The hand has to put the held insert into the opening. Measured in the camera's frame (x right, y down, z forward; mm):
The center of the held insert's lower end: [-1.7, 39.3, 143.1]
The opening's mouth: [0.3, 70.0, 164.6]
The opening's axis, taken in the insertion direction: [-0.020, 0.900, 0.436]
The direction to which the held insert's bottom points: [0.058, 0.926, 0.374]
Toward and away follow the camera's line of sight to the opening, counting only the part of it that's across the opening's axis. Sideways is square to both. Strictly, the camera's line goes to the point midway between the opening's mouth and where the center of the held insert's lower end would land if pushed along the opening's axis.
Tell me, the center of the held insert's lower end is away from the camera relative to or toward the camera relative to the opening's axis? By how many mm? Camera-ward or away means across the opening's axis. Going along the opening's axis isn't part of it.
Toward, 6.0 mm

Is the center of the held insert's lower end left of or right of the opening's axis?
Left

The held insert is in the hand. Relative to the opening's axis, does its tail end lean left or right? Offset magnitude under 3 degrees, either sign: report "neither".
Left

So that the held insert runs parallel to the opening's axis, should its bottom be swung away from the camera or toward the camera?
Away
